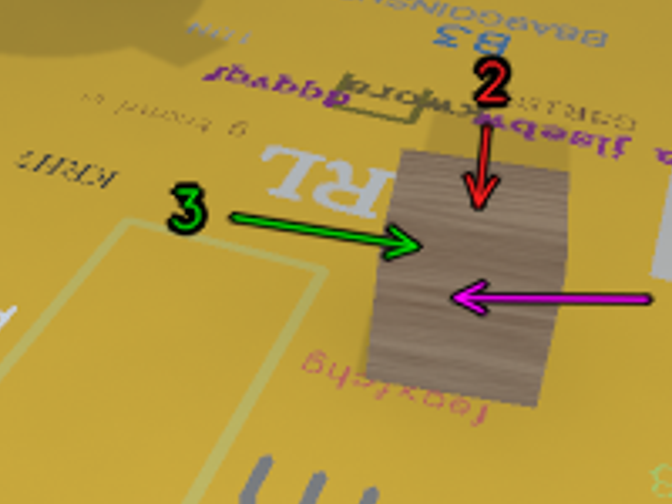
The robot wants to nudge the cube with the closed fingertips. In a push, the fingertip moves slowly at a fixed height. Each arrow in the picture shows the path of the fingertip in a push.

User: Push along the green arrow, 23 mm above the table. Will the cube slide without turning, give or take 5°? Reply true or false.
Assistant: false
